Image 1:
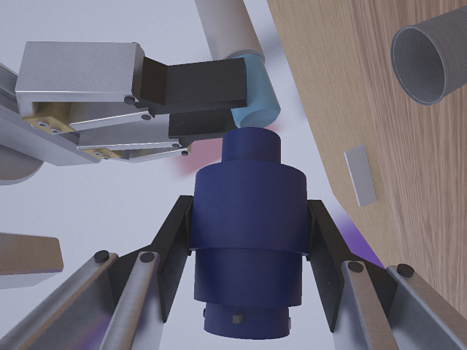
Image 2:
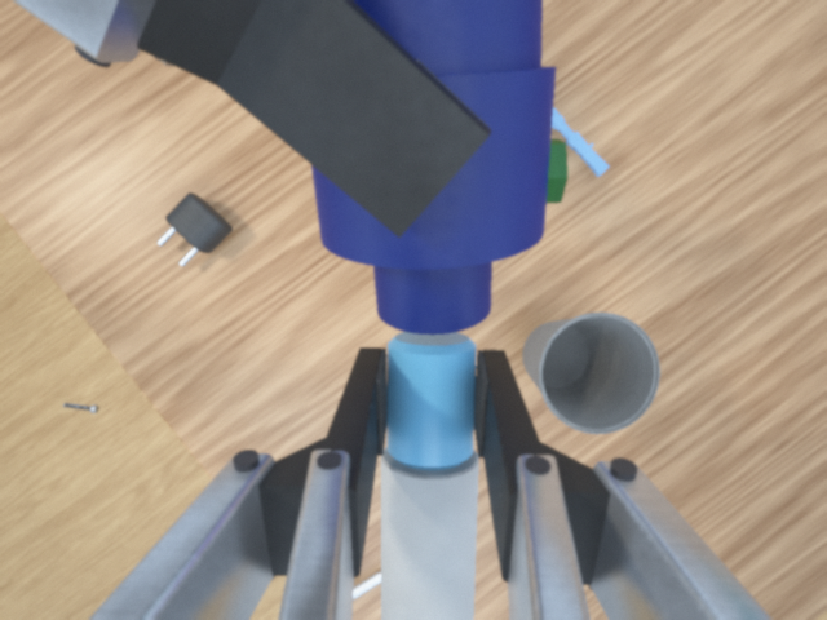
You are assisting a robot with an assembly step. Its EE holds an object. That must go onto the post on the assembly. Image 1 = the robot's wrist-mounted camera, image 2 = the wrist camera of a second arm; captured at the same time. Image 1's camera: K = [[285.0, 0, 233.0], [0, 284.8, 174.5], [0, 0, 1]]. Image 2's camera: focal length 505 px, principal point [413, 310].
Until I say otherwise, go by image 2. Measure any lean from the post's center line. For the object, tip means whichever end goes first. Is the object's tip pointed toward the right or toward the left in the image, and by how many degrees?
Toward the right, 2°
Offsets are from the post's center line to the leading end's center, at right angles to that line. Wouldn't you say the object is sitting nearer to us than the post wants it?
Yes
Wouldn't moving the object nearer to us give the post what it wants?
No
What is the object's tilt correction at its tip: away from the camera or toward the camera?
The tip needs 17° toward the camera.
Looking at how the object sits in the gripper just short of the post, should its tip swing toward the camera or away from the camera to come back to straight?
Its tip should swing 17° toward the camera.
